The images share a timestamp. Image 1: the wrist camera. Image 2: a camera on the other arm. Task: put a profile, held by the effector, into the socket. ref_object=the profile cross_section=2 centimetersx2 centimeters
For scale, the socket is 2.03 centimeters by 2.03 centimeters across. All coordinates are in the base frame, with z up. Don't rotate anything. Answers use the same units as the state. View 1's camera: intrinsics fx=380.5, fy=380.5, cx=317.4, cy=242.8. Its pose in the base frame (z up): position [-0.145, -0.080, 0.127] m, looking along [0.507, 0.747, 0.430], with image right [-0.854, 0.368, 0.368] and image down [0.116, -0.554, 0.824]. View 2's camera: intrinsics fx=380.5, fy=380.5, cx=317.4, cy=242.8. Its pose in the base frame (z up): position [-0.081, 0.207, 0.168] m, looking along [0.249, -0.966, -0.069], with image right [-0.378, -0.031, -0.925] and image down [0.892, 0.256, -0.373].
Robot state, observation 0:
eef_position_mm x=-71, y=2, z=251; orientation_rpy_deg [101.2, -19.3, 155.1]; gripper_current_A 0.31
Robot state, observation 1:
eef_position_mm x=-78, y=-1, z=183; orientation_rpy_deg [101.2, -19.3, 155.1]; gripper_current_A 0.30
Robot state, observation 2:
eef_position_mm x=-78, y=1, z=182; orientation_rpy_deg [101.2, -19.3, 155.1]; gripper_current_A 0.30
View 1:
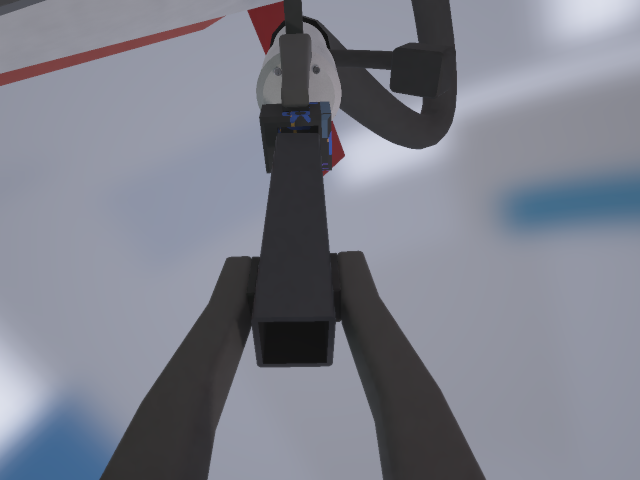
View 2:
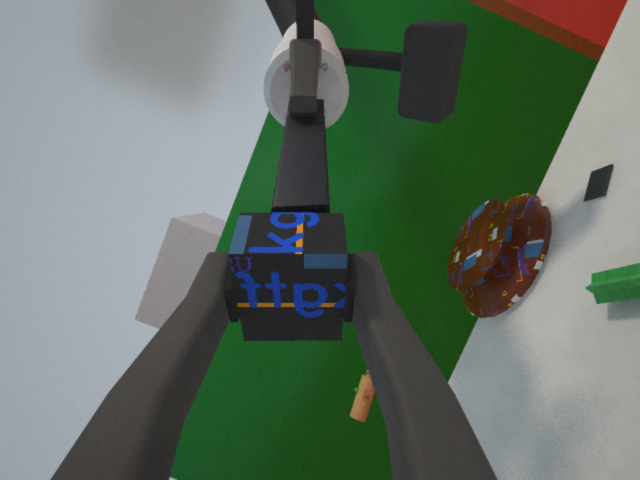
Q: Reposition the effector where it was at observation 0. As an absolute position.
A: x=-71, y=2, z=251

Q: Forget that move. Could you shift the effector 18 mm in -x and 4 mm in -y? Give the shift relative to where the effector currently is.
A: x=-18, y=-4, z=0

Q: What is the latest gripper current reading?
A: 0.30 A
